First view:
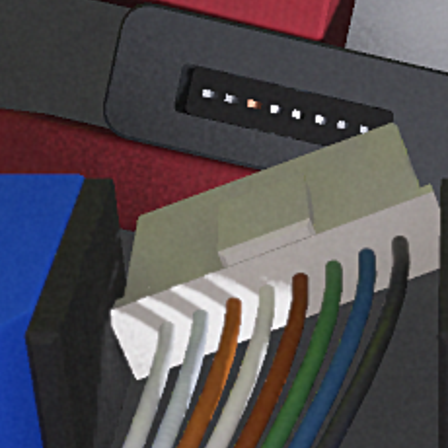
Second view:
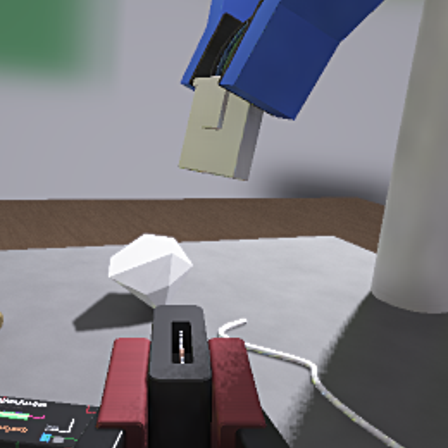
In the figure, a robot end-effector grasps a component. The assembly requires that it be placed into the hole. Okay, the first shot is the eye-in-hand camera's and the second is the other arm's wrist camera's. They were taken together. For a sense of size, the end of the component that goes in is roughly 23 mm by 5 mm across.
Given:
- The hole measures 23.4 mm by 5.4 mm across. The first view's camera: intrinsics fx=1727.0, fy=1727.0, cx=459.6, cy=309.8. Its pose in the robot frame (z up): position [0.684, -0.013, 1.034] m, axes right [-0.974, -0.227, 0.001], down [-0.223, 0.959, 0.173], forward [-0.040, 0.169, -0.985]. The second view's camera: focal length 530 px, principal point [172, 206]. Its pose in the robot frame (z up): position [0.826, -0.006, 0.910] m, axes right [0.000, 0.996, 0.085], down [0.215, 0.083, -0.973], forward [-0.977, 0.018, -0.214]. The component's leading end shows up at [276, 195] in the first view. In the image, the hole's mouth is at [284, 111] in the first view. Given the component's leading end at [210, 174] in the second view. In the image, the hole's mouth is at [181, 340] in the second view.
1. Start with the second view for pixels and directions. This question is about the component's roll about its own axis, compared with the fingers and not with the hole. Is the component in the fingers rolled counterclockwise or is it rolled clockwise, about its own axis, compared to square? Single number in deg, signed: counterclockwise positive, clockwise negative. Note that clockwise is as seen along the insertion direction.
19
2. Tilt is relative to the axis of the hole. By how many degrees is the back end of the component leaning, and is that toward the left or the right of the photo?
12°, toward the right.
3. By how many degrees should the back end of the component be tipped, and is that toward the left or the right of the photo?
12°, toward the left.
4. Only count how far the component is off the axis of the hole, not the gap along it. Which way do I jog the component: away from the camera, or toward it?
toward
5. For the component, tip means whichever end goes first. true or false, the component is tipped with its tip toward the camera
true
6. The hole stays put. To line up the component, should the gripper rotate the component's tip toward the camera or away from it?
Rotate the tip 9° away from the camera.
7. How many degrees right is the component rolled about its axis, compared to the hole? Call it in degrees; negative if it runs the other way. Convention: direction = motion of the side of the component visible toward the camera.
33
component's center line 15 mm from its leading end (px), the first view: [280, 248]
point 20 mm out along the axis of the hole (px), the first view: [268, 106]
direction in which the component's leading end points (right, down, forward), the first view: [-0.12, -0.33, 0.94]
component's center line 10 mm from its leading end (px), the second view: [219, 134]
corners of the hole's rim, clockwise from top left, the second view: [171, 321], [190, 321], [193, 363], [171, 363]
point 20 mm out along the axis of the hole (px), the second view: [182, 267]
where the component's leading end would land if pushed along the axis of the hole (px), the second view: [208, 333]
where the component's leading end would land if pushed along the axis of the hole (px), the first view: [308, 185]
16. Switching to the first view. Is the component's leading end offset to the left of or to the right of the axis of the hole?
right
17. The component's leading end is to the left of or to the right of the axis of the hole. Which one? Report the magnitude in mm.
2.6 mm right
